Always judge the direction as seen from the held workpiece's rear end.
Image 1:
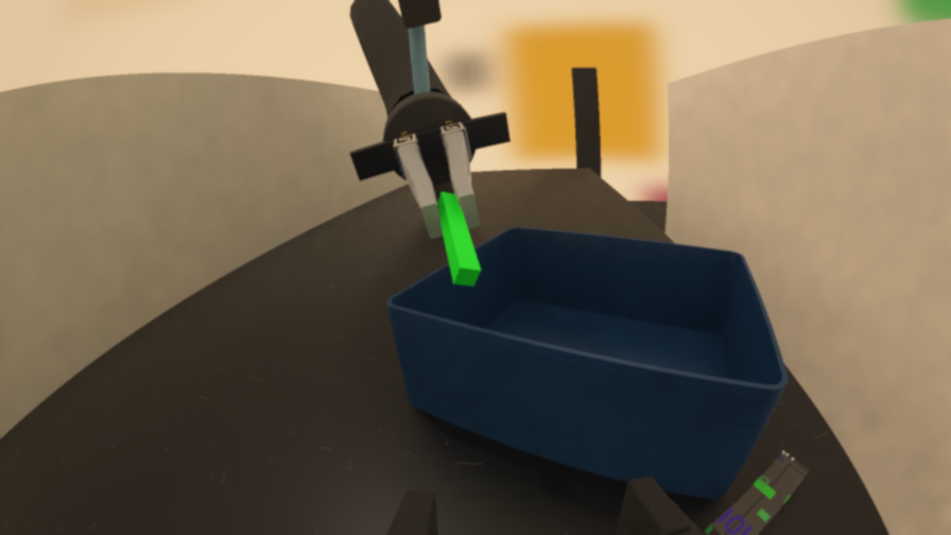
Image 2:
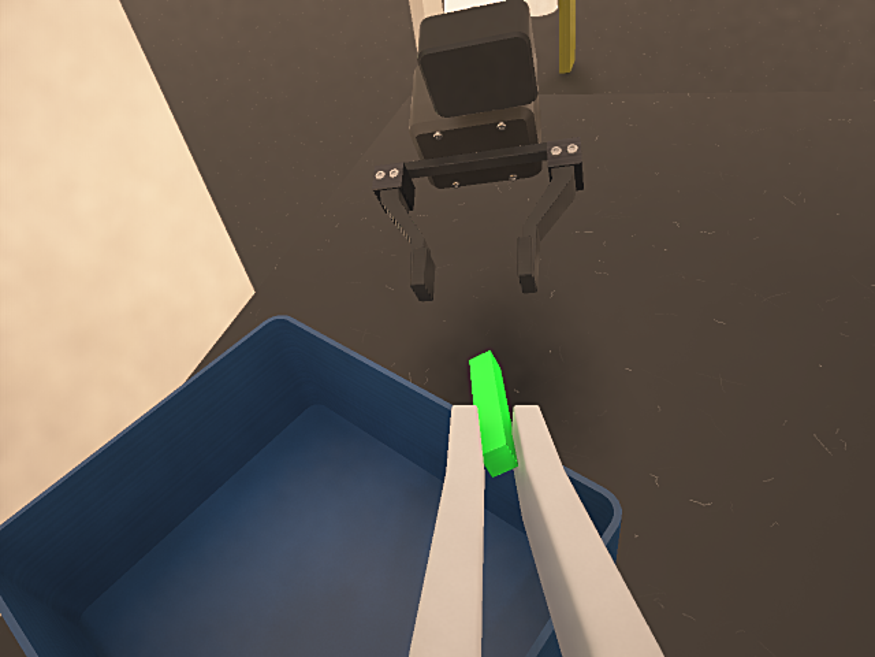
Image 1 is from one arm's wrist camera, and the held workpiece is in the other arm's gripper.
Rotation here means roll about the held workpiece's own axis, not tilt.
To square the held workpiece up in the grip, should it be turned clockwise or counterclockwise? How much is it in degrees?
29° clockwise
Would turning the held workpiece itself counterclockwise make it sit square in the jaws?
No
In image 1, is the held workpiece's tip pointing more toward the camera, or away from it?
Toward
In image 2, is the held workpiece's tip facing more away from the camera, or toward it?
Away
